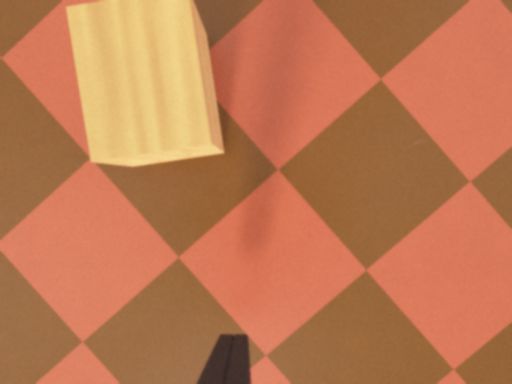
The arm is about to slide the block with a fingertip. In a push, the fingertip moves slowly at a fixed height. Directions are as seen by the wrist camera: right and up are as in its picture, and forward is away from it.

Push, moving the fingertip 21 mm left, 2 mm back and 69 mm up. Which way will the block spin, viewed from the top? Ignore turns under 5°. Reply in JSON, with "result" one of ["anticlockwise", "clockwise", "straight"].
{"result": "straight"}

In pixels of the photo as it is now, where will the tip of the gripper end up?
[171, 140]

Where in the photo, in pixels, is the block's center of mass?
[156, 90]

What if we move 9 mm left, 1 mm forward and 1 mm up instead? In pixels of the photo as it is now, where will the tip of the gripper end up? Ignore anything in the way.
[207, 340]

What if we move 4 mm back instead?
[233, 350]

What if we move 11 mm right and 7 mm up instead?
[267, 324]
